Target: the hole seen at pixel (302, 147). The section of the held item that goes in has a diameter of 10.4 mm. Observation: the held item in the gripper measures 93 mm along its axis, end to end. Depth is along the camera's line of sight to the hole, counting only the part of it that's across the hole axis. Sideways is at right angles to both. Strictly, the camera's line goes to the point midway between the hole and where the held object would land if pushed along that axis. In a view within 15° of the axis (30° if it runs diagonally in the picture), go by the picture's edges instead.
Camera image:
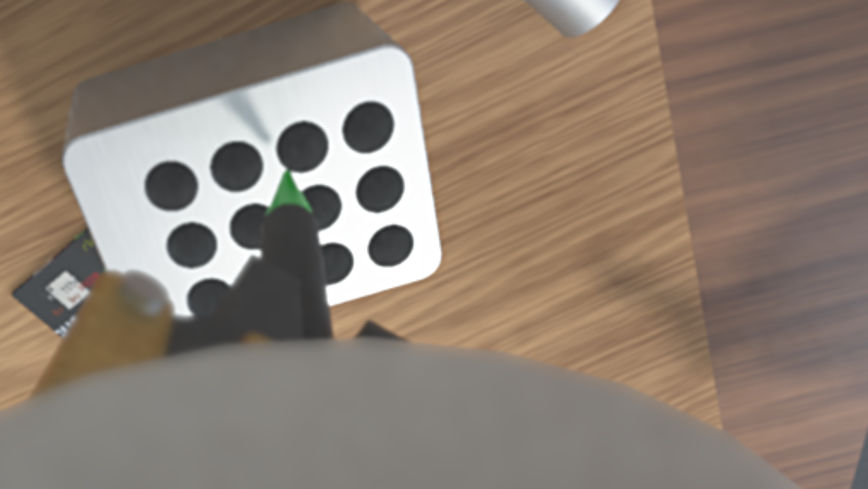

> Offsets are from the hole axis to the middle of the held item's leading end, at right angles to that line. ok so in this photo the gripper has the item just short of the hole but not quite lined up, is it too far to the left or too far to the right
too far to the left
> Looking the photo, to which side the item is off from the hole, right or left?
Left
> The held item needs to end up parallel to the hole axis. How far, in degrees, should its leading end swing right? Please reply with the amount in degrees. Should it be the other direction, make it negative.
-6
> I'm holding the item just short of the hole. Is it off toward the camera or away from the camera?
It's off away from the camera.
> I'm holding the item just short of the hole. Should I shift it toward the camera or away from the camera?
I should shift it toward the camera.
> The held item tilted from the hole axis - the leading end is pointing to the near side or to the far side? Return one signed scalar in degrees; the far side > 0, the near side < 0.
7
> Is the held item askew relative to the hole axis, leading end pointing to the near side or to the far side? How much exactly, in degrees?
7° to the far side
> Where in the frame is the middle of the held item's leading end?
(286, 174)
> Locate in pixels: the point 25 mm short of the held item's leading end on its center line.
(288, 215)
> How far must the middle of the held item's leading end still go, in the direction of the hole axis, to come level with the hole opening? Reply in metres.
0.0072 m
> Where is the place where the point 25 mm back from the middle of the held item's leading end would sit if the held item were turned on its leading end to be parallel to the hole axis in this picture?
(306, 222)
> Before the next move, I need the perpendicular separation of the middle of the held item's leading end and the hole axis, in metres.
0.0057
